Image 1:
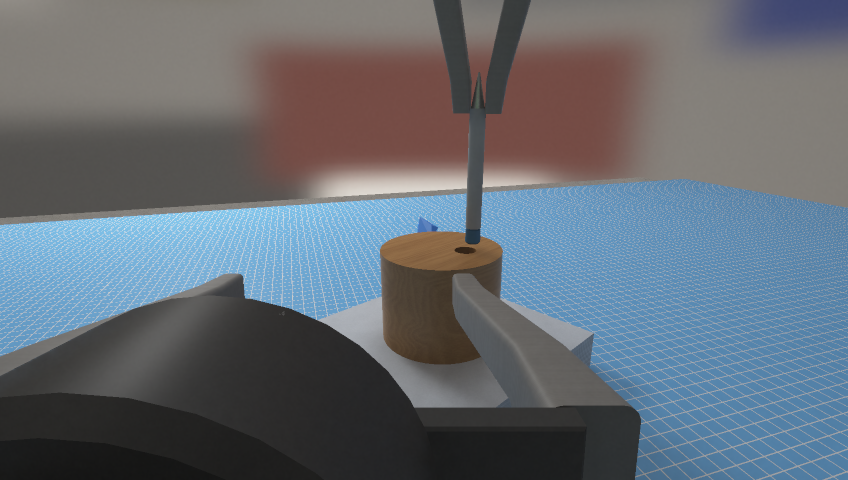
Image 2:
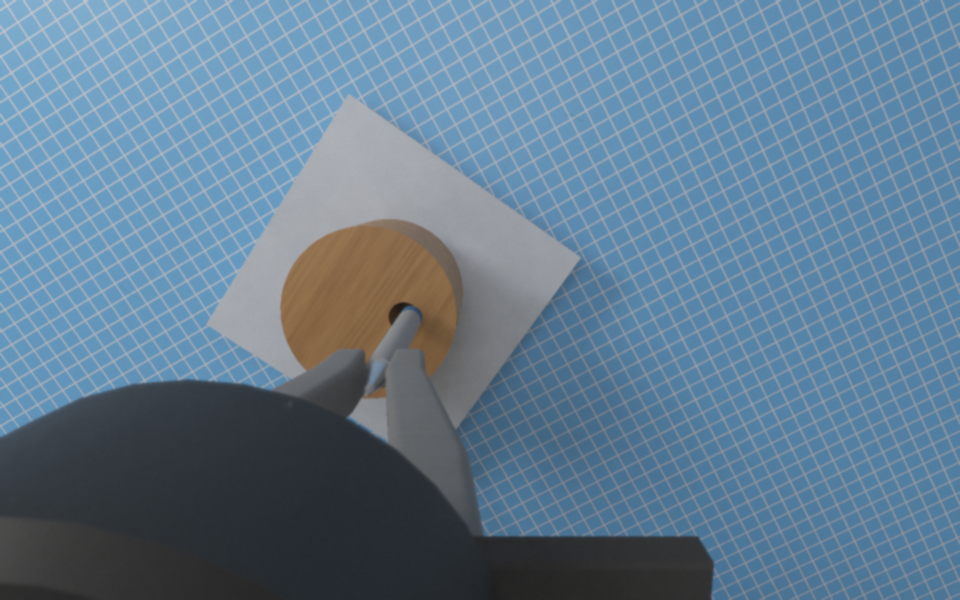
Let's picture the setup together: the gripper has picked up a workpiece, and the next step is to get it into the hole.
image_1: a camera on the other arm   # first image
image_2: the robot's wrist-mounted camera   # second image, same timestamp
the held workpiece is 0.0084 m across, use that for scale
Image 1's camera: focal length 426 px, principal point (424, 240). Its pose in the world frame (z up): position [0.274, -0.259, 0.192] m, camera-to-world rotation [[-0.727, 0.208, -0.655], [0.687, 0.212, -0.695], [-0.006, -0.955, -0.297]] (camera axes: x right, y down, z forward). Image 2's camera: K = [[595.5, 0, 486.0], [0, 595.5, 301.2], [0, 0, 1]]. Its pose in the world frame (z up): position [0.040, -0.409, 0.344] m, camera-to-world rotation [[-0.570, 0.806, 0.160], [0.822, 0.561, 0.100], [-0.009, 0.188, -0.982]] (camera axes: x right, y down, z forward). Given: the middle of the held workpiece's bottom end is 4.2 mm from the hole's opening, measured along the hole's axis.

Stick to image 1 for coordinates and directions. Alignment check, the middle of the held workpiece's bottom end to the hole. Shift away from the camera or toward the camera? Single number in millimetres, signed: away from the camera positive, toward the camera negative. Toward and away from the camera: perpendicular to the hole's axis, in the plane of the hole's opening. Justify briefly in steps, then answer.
Image 1: leading end at (472, 242), hole at (465, 250)
Image 2: leading end at (412, 315), hole at (404, 317)
Let g be the gap along the axis, d the offset away from image 1's camera, and s the offset to the right in image 1
s ≈ 3.9 mm
In image 1 it looks 4.3 mm out along the axis: 0.95 g + 0.32 d = 4.3
In image 2 it looks -2.2 mm out along the axis: 0.26 g - 0.74 d - 0.62 s = -2.2
Solving: g = 4.1 mm, d = 1.2 mm
Answer: -1.2
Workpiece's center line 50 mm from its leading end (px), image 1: (476, 152)
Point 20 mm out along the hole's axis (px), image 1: (466, 215)
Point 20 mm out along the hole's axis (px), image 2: (395, 329)
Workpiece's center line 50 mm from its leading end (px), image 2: (391, 350)
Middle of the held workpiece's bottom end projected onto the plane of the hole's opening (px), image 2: (413, 313)
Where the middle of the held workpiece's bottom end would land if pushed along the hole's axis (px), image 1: (472, 249)
